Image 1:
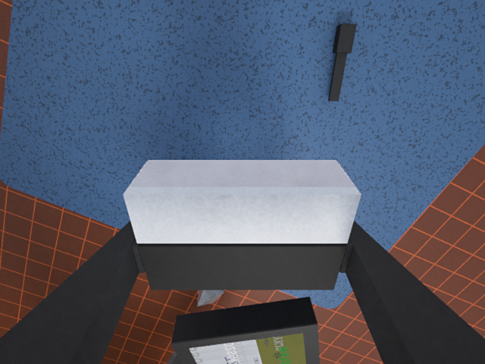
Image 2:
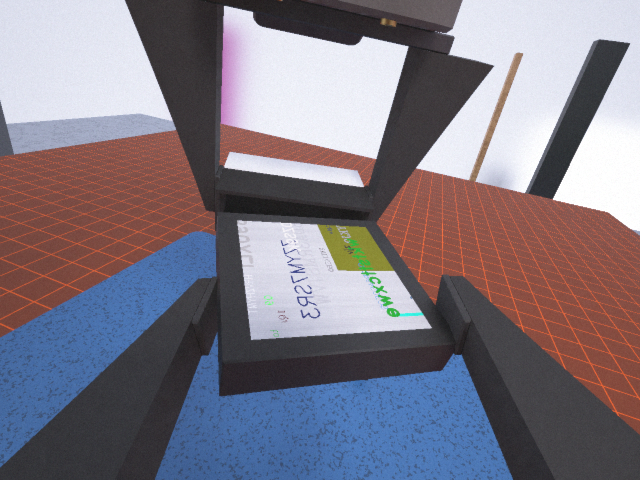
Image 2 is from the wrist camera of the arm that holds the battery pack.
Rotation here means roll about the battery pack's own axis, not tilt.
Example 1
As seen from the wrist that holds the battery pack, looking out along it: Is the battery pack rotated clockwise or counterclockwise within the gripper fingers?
clockwise

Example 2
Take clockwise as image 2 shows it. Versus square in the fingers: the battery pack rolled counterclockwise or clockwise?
clockwise

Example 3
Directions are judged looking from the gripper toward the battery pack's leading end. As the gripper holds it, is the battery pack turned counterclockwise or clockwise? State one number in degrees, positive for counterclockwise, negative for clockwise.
-14.6

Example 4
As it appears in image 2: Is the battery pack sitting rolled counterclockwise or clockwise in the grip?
clockwise

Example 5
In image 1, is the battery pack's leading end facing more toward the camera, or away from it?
toward
